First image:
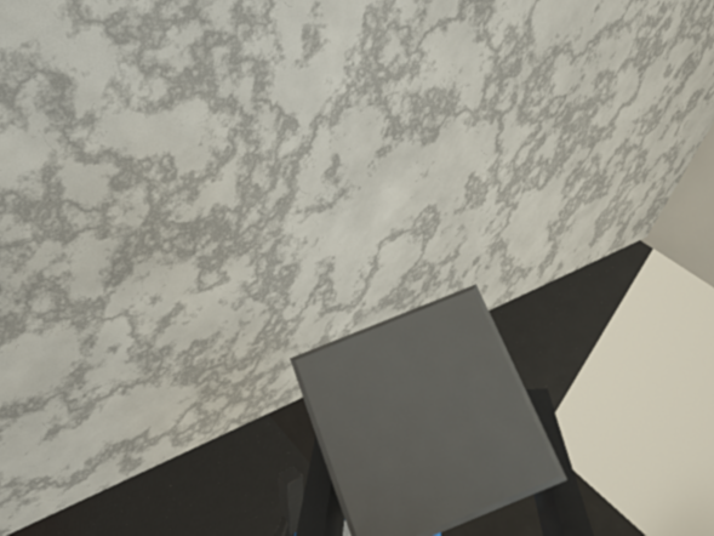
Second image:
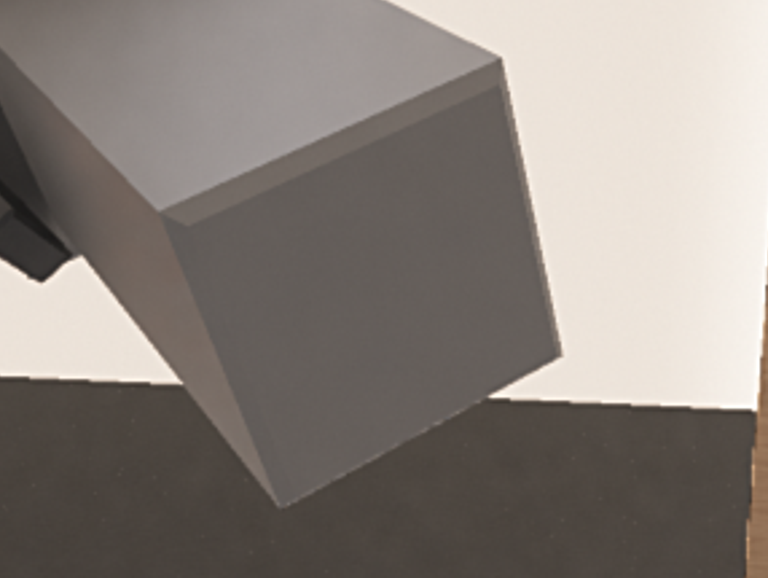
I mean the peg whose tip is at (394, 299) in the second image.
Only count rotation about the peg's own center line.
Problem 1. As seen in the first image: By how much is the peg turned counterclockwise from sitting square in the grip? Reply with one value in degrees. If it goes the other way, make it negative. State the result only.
20
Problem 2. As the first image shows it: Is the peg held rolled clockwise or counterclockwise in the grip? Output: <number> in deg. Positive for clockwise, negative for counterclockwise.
-20
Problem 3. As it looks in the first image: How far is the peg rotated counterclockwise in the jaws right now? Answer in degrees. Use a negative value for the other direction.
20
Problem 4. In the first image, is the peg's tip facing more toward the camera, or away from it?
away
